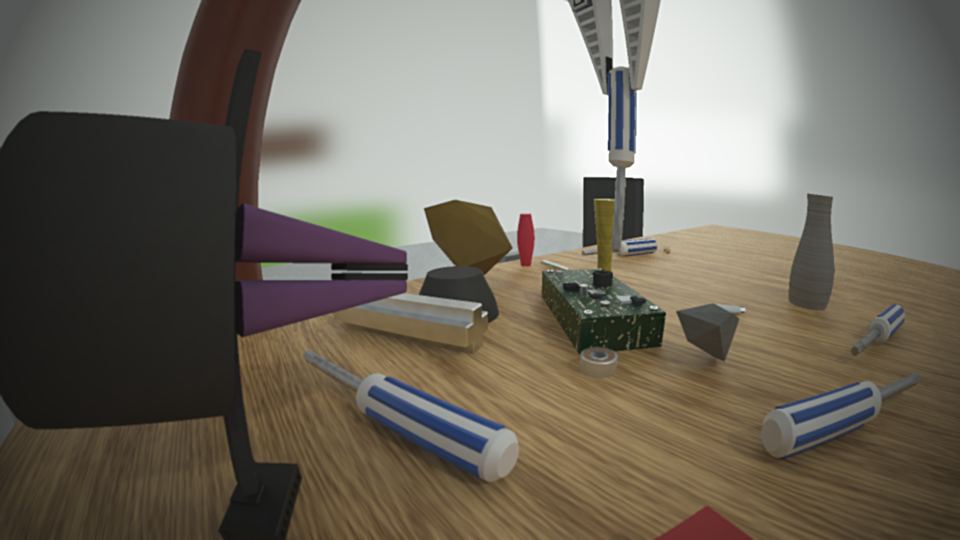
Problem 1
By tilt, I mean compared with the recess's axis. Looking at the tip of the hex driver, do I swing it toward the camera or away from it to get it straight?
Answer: Away
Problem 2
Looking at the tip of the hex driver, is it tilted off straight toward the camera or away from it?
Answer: Toward
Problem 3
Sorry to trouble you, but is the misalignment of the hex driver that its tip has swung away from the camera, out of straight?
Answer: No
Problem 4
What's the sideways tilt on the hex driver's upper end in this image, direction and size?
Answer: Right, 2.8°
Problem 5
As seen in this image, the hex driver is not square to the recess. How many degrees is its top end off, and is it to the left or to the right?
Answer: 2.8 degrees, to the right
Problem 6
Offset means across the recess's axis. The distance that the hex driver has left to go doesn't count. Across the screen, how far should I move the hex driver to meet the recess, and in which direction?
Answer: 8.1 mm to the left
